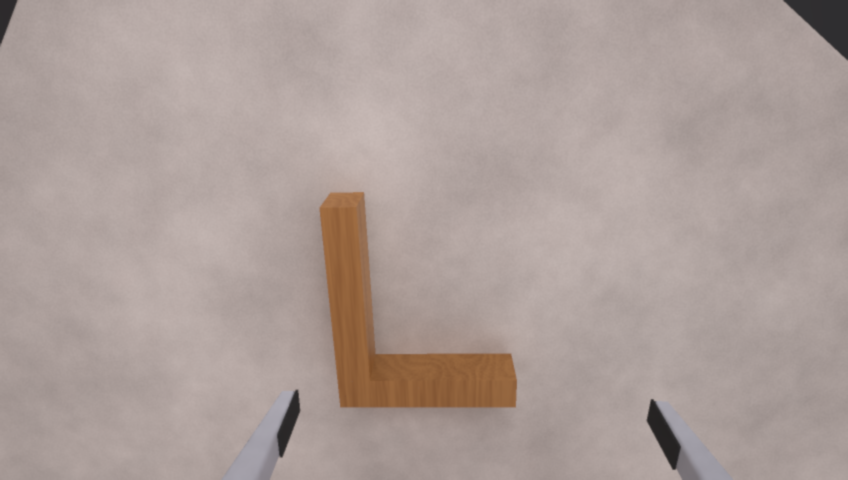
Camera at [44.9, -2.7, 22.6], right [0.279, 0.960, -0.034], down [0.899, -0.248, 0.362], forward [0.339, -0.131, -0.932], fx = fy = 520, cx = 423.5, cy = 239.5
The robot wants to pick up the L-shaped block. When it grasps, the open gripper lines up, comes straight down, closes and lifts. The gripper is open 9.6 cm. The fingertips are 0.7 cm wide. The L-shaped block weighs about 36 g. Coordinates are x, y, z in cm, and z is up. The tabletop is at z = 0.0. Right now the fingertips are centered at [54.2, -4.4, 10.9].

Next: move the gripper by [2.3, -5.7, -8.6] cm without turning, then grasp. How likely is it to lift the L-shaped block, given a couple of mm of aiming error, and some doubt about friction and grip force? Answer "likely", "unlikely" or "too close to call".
too close to call
